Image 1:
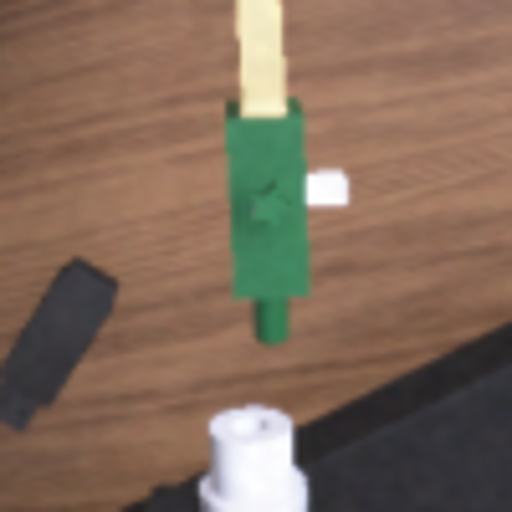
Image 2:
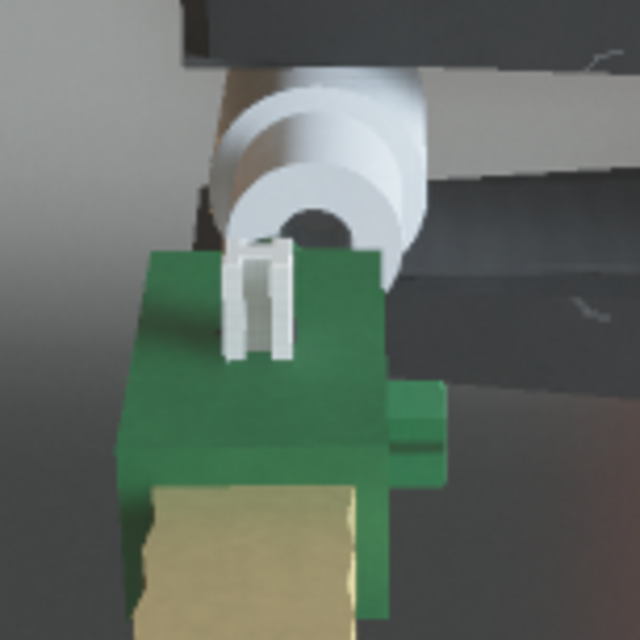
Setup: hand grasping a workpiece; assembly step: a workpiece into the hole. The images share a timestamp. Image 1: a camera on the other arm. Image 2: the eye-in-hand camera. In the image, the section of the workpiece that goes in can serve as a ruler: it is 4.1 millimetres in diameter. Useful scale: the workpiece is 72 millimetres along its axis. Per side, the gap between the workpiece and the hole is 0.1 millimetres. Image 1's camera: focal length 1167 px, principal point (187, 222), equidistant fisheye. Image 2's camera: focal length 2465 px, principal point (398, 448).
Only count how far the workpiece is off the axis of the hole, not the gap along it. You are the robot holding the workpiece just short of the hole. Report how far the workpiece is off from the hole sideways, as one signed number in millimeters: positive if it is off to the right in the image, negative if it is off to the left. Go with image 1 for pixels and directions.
+2.9 mm

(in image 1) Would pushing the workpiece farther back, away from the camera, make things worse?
Yes

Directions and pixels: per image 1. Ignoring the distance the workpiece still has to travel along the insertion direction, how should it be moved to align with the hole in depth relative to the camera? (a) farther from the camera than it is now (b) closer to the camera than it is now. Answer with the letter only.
b

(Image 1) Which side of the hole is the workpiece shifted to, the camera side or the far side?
The far side, 1.9 mm.
